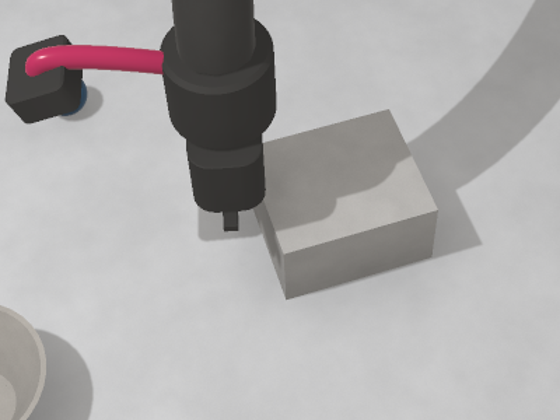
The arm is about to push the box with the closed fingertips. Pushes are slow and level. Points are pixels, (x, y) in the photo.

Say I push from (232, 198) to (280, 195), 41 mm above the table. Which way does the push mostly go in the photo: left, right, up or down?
right

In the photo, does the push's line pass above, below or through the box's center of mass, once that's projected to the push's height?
Through it

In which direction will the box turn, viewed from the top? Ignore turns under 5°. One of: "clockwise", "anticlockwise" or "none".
none
